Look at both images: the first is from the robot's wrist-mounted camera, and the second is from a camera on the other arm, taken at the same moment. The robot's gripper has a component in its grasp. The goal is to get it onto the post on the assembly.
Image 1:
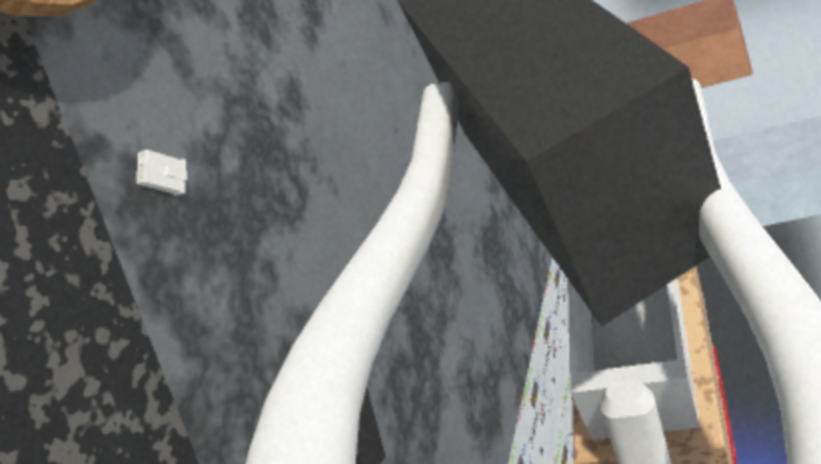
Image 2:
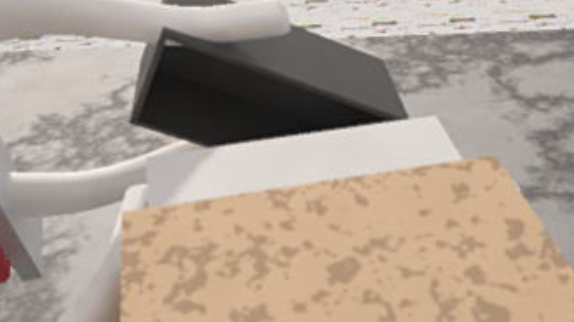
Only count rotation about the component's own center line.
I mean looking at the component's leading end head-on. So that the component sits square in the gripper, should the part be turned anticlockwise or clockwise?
Anticlockwise
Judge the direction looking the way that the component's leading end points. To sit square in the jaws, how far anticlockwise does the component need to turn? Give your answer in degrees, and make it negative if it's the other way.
-25.9
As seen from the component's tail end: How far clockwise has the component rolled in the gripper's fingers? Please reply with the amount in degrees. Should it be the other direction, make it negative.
-25.9
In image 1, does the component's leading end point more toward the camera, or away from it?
Away
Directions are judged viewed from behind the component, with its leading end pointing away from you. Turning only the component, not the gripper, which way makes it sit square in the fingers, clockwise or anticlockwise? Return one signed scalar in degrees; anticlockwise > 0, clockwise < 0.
-25.9
